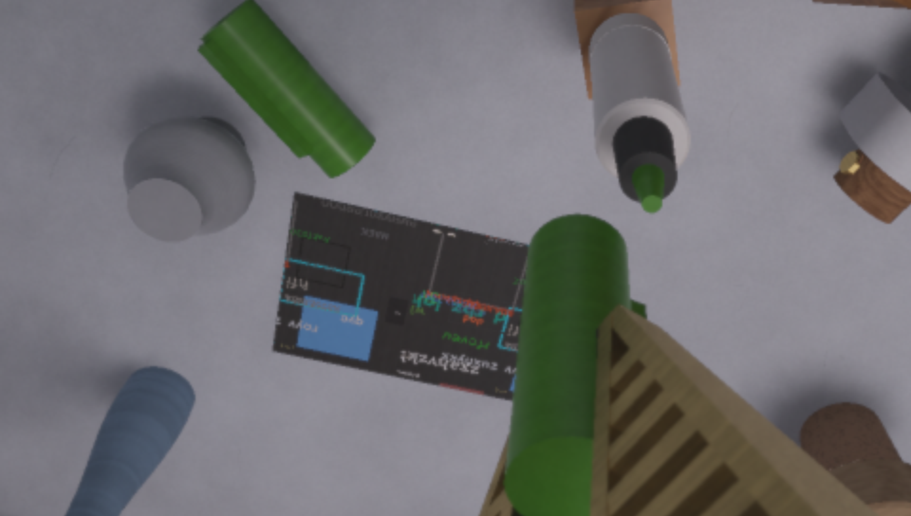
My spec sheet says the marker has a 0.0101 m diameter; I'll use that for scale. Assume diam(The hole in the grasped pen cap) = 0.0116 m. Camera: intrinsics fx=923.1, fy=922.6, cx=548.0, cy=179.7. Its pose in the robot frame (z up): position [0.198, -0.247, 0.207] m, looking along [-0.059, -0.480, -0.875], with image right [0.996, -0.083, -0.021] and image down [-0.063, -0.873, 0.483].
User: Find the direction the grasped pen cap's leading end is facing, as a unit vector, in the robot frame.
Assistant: [0.02, 0.03, -1.00]
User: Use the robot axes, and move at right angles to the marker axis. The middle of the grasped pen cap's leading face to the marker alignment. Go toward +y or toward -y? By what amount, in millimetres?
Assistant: 6.7 mm +y
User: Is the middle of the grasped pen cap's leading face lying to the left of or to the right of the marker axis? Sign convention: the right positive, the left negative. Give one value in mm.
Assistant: -11.5
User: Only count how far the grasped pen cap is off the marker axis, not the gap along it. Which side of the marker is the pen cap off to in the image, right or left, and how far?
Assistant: Left, 11.5 mm
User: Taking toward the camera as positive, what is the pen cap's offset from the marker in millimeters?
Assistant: -6.5 mm
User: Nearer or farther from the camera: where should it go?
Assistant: nearer
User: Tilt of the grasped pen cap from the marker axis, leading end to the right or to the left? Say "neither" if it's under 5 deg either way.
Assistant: neither
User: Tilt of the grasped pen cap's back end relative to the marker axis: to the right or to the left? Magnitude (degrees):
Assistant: 1 deg left
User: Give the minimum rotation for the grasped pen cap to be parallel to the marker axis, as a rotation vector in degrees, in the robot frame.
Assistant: [-2, 1, 0]
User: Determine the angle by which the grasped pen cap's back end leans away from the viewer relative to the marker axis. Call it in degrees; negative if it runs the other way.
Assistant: 1
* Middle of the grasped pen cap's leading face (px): (577, 254)
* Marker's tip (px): (652, 204)
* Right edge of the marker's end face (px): (662, 203)
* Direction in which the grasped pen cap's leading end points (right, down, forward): [0.04, -0.51, 0.86]
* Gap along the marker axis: 2.0 mm
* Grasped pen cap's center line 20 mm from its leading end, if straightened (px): (578, 339)
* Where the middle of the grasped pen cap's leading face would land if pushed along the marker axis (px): (577, 247)
